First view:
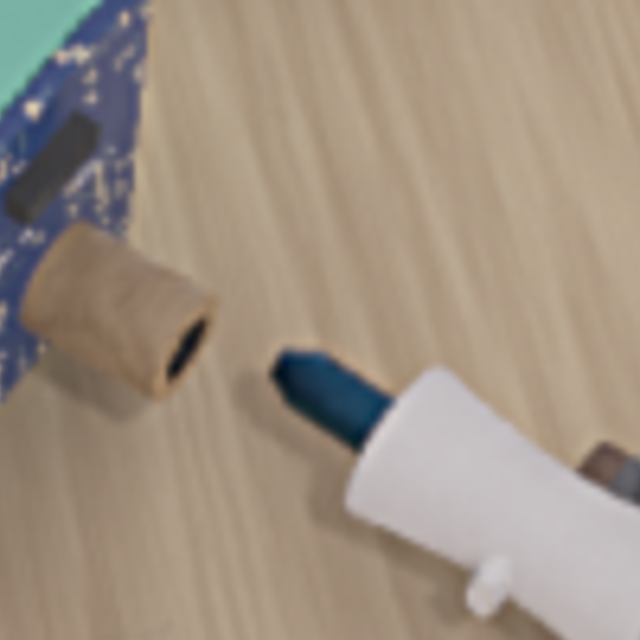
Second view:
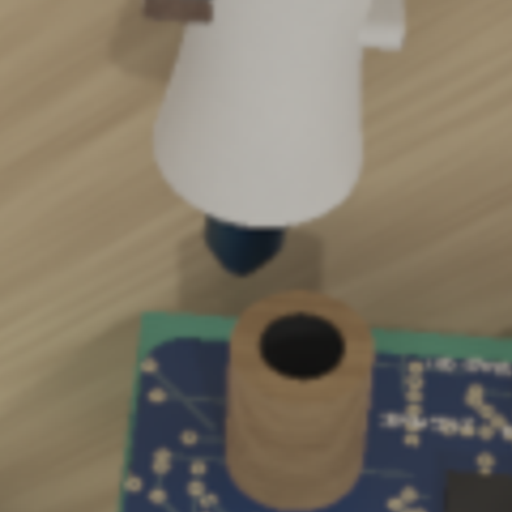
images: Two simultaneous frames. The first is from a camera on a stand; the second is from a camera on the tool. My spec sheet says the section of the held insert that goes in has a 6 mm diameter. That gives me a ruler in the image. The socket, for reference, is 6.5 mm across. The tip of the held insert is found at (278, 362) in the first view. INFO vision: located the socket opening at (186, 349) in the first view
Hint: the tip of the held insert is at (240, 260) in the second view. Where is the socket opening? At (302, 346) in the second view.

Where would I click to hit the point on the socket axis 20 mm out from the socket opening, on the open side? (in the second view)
(315, 166)
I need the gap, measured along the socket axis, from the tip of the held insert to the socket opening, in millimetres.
6.5 mm
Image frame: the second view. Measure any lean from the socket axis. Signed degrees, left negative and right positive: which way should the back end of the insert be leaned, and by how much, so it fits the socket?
-4.1°
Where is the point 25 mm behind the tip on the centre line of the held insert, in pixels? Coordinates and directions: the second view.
(277, 21)
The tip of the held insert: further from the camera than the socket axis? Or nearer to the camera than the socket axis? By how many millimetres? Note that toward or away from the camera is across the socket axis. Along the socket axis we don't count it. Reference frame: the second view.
further, 2.5 mm
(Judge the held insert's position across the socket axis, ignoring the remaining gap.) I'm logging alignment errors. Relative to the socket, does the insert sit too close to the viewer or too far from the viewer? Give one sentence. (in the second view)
It sits too far from the viewer.
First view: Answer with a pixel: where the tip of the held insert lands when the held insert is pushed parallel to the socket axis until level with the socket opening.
(215, 326)
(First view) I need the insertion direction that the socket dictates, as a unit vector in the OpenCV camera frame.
[-0.83, -0.46, 0.32]
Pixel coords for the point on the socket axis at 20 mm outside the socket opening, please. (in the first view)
(385, 463)
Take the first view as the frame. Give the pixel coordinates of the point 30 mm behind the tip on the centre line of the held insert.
(566, 550)
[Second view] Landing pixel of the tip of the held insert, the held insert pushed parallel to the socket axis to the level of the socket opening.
(237, 316)
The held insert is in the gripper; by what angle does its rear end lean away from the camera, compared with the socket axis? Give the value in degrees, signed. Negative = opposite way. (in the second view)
-0.1
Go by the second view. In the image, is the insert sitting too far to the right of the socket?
No
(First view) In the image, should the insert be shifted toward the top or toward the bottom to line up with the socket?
Toward the bottom
